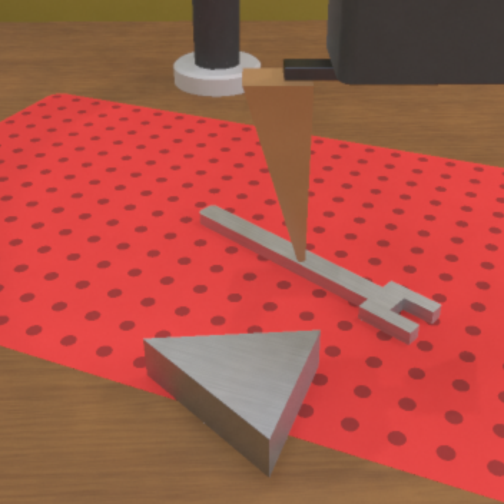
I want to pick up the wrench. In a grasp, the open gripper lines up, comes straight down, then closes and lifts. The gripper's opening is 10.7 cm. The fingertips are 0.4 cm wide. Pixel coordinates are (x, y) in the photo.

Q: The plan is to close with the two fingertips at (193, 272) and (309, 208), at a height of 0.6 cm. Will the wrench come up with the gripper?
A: Yes
